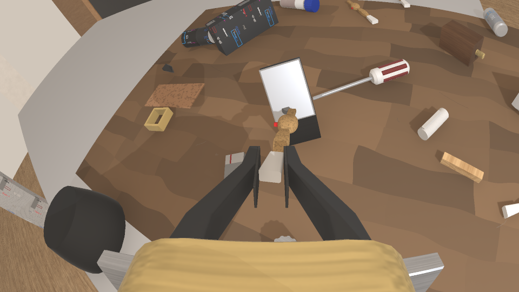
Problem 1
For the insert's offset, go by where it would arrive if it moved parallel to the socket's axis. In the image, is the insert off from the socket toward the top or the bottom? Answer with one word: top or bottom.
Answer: top
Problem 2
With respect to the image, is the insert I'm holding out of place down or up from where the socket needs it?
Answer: up
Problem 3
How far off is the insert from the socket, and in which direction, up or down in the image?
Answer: 1.6 mm up
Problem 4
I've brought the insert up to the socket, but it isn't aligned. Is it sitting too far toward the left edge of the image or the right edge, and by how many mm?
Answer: The right edge, 4.6 mm
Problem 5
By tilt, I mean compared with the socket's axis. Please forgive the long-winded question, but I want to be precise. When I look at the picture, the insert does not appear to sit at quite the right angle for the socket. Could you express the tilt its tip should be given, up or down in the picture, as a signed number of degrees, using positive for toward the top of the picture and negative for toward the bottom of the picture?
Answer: -9°
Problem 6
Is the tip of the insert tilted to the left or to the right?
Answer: The tip is tilted to the right.
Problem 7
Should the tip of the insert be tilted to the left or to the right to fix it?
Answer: The tip should be tilted to the left.
